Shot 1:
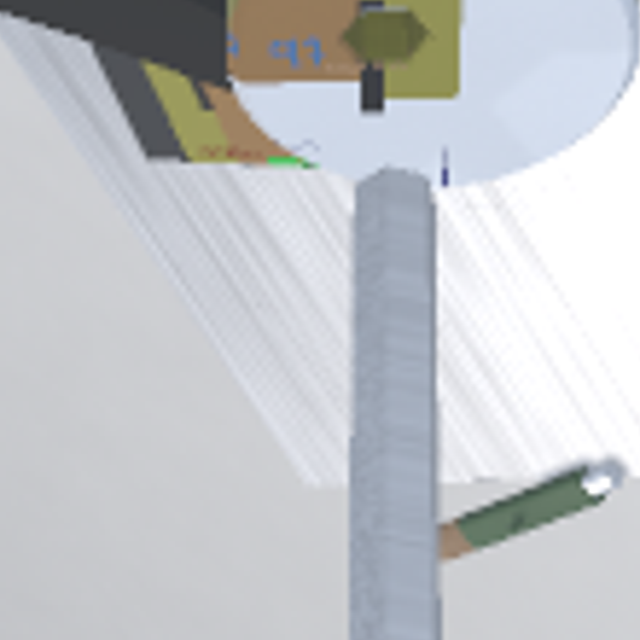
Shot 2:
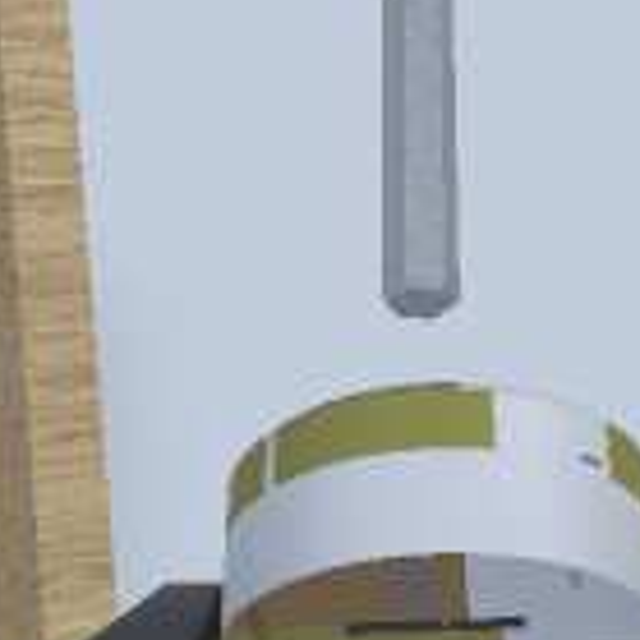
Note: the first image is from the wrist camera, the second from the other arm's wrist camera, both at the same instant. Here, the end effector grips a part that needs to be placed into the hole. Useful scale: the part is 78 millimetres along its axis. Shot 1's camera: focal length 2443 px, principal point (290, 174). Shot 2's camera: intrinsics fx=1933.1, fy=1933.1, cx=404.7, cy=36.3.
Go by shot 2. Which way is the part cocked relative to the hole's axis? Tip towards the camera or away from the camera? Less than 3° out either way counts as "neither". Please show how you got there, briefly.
Tip at (420, 303)
30 mm back along its center line: (418, 54)
If it were straight, that would be at (416, 61)
The difference has a component of 7.4 px towards the camera
At about 6.11 px/mm, that's 7.4 / 6.11 = 1.2 mm
Its tail end leans asin(1.2 / 30) = 2° that way, so its tip points away from the camera
So: neither

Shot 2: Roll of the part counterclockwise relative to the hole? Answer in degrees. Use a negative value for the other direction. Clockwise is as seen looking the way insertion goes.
-20
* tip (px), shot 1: (394, 189)
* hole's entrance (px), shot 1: (385, 38)
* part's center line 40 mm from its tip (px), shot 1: (394, 585)
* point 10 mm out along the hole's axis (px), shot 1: (390, 119)
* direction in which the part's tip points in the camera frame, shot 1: [0.03, -0.76, 0.64]
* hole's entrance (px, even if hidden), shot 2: (403, 462)
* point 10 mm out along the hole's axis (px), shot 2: (402, 365)
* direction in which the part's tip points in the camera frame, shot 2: [0.00, 0.79, -0.62]
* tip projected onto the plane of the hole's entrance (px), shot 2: (423, 462)
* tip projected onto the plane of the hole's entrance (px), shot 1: (387, 52)

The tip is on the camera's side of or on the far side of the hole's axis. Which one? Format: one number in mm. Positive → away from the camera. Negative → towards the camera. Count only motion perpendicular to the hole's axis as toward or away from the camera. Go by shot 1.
1.8

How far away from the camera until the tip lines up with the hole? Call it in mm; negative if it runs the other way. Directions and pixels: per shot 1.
-1.8
